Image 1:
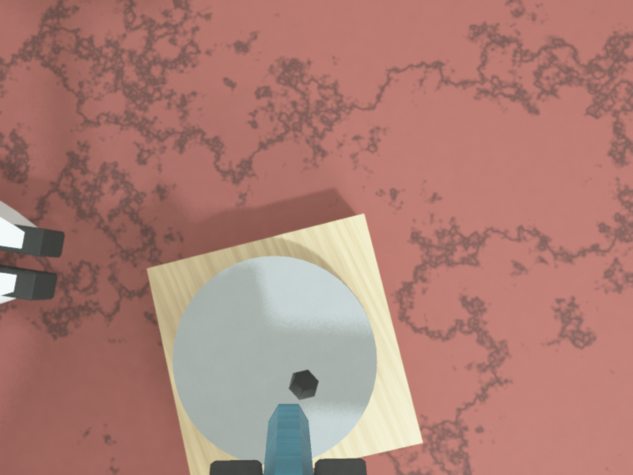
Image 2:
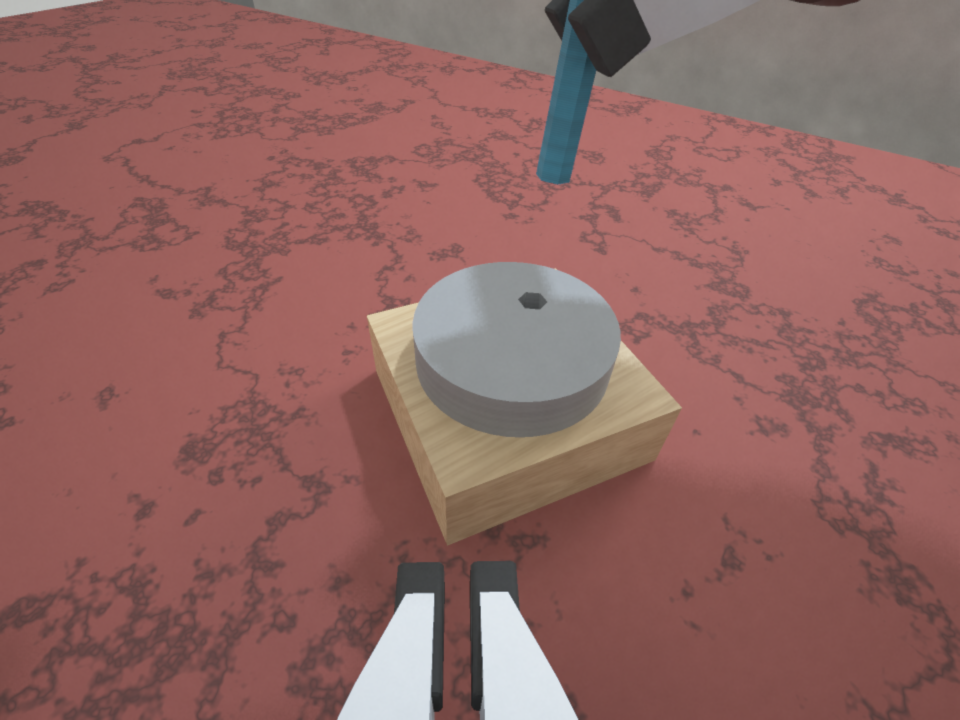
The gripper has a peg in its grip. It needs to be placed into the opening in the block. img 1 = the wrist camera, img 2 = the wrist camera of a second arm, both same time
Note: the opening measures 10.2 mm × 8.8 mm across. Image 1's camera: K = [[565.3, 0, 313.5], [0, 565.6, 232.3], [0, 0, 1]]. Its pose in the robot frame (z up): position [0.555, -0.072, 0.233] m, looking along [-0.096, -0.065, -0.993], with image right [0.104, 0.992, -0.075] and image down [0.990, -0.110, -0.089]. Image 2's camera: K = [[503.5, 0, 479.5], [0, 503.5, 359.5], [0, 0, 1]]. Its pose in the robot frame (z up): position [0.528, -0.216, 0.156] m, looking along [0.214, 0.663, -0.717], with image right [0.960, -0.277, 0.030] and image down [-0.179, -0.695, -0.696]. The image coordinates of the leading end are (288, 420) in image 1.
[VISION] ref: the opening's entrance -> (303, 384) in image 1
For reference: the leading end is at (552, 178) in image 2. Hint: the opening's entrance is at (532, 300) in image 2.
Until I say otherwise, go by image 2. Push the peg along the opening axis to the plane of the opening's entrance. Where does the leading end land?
(535, 299)
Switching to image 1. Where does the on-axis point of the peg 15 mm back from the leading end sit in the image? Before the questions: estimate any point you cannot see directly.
(288, 445)
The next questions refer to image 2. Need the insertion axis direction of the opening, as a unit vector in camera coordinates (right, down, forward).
[-0.03, 0.70, 0.72]
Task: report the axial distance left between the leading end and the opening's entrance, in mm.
43.3
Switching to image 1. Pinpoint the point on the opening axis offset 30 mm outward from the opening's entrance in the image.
(293, 404)
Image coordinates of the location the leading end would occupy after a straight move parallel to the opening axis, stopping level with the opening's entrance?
(304, 388)
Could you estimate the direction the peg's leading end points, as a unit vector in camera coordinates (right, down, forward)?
[-0.04, -0.04, 1.00]
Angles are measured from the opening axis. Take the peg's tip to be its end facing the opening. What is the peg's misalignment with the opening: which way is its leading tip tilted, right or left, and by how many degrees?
Left, 6.8 degrees
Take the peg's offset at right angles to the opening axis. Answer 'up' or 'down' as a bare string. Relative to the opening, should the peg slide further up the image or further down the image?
up
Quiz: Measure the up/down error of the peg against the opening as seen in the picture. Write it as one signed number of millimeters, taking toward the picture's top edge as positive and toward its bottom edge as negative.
-1.1 mm
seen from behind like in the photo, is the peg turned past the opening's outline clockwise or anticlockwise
clockwise
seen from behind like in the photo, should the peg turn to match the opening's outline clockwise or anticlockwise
anticlockwise
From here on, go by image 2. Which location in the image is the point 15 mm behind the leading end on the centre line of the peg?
(564, 121)
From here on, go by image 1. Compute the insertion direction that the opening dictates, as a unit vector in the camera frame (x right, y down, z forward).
[0.07, 0.09, 0.99]
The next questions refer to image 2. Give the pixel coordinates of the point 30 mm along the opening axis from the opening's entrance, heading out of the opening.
(543, 222)
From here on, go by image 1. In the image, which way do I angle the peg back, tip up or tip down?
Tip down
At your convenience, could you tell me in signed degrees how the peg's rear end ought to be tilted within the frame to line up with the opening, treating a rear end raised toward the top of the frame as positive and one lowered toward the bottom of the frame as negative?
+7.1°
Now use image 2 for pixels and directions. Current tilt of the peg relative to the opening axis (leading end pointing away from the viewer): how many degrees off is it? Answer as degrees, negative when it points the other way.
-8.8
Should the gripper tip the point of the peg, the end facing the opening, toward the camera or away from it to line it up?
Away from it
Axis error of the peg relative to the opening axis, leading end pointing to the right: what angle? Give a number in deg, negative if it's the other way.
-4.5
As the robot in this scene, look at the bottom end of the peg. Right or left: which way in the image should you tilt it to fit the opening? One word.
right
